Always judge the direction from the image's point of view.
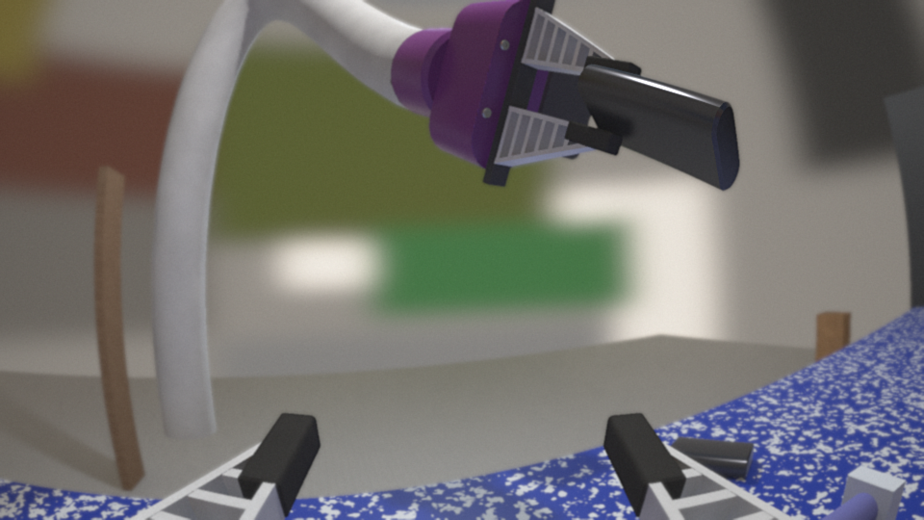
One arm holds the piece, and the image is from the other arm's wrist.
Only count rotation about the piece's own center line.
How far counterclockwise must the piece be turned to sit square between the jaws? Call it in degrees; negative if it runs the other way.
+32
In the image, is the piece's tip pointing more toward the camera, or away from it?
Toward
